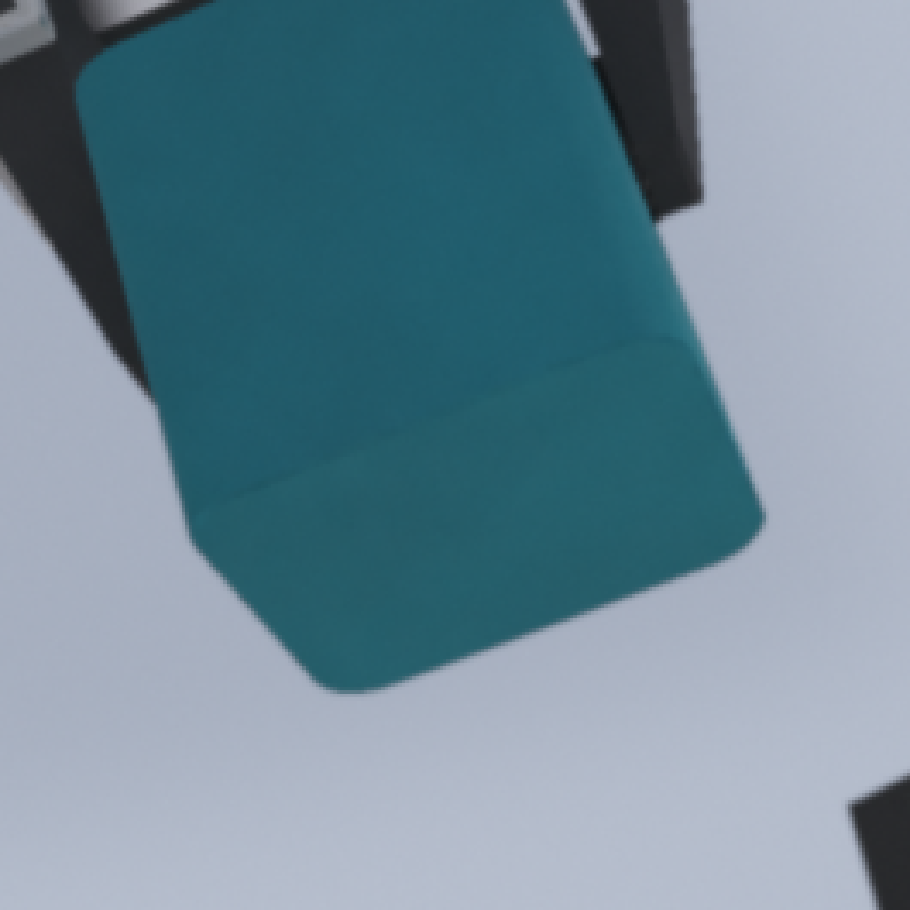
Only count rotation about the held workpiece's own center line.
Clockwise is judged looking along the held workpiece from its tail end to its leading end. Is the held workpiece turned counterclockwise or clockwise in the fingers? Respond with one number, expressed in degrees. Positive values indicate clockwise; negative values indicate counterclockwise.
+1.0
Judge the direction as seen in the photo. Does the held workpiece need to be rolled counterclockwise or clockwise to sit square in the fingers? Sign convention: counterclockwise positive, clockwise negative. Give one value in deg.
-1.0
